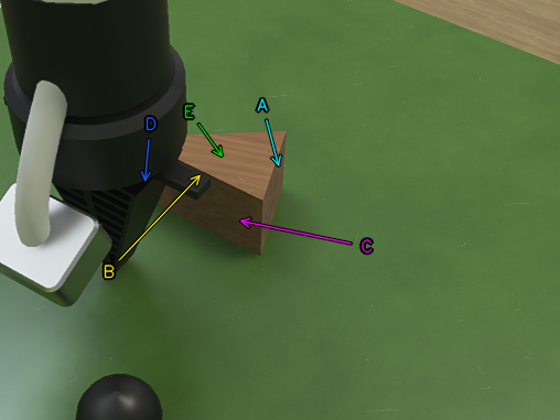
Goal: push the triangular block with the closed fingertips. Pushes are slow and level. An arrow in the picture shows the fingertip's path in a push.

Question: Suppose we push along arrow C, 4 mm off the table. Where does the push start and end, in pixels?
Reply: From [351, 243] to [241, 221]

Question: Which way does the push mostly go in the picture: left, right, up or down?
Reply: left

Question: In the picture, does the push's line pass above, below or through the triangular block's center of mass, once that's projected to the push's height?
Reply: Below it

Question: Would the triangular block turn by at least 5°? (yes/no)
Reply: yes
